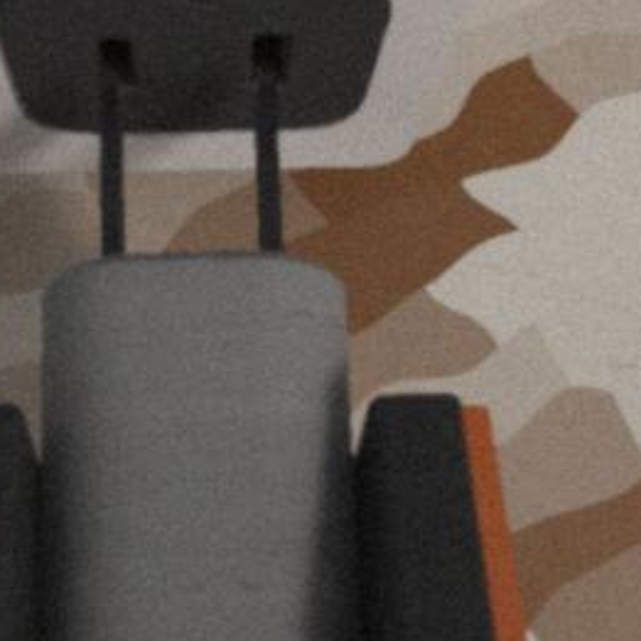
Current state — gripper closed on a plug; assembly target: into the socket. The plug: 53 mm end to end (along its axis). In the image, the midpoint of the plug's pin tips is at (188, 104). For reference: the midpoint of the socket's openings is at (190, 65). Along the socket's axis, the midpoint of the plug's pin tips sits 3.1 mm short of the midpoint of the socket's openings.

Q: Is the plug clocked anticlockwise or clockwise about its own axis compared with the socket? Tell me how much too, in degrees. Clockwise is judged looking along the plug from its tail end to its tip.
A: 0°
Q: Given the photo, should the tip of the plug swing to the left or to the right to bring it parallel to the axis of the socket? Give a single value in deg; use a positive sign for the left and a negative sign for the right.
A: 0
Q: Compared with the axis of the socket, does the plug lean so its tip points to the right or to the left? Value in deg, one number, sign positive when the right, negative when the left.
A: 0
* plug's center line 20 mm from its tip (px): (194, 334)
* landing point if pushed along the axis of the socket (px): (187, 68)
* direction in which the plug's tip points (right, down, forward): [-0.03, -0.99, 0.17]
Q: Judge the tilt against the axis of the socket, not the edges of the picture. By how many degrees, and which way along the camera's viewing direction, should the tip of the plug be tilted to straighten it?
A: 4° toward the camera
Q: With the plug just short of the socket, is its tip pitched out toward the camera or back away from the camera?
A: Back away from the camera
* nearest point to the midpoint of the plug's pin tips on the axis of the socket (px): (191, 100)
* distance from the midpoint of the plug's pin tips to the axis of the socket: 0.6 mm
